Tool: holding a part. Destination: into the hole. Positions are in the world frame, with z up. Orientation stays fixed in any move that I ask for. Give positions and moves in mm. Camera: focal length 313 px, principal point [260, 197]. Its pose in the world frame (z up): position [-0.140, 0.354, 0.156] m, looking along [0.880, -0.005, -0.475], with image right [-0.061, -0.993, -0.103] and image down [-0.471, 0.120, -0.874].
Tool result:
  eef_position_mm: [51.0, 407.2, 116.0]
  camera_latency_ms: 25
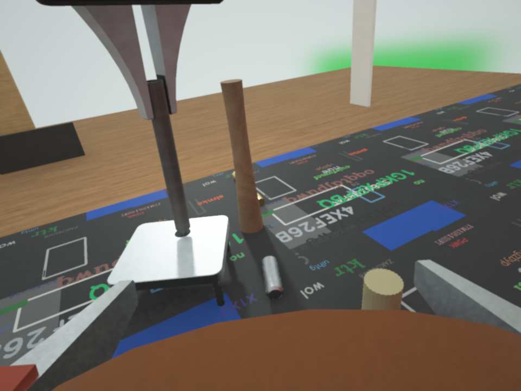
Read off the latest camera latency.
25 ms

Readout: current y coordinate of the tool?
407.2 mm

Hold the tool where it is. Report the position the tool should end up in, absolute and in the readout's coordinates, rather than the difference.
[51.0, 407.2, 116.0]
